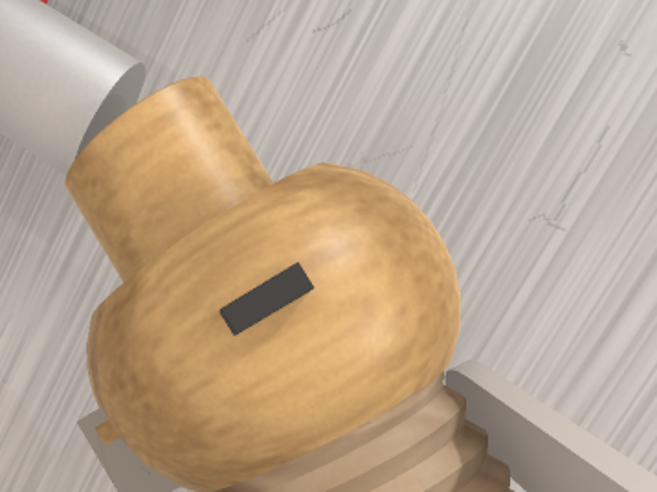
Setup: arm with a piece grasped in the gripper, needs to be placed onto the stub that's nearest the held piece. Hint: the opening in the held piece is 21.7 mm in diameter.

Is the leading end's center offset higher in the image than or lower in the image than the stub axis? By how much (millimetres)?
0.6 mm higher
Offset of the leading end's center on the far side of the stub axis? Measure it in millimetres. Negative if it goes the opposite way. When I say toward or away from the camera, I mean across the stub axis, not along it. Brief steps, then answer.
Leading end at (135, 136), stub at (108, 124)
Gap along the axis ≈ 6.1 mm
Pushed straight on, it lands at (103, 116)
Its miss has a component of 8.7 px to the near side
Scale that way ≈ 1.67 px/mm
Offset = 8.7 / 1.67 = 5.2 mm
So: -5.2
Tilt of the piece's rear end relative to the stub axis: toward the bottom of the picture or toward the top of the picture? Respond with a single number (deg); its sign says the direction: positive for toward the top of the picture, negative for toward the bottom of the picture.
-23
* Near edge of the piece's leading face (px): (113, 119)
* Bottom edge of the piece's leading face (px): (69, 189)
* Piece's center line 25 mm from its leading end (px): (219, 274)
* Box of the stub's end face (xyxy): [72, 62, 145, 181]
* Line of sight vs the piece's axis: 73°
